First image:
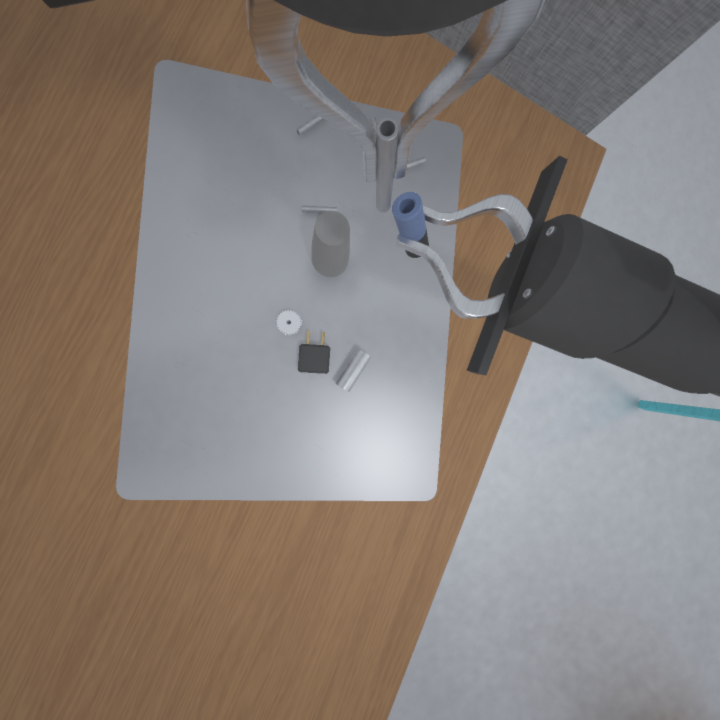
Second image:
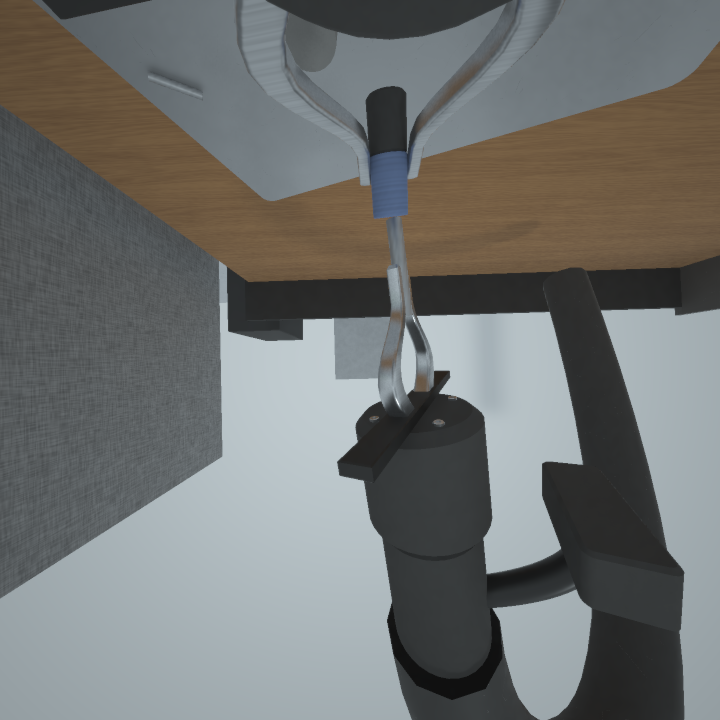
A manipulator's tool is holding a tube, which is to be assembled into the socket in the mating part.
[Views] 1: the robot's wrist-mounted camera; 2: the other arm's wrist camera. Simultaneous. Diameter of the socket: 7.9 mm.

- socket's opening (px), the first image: (406, 205)
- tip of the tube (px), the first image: (383, 205)
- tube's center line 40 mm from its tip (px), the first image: (386, 142)
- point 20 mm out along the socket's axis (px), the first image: (398, 172)
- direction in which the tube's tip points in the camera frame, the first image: [0.06, -0.04, 1.00]
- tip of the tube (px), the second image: (393, 219)
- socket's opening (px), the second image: (390, 216)
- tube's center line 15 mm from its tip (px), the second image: (397, 252)
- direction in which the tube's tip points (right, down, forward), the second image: [-0.15, -0.98, -0.15]
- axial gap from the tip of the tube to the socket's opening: 1.3 mm
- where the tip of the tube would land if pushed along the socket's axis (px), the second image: (393, 216)
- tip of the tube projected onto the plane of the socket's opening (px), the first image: (384, 206)
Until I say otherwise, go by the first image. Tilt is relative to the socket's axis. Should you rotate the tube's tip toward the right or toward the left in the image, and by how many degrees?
Toward the right, 13°
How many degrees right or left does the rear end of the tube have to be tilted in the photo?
13° left.
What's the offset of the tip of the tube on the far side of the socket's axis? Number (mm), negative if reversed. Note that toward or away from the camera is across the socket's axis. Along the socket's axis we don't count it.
4.8
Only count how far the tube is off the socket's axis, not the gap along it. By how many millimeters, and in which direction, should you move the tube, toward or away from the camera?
4.8 mm toward the camera
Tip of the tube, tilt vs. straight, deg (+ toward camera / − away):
-14°
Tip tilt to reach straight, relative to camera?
14° toward the camera.
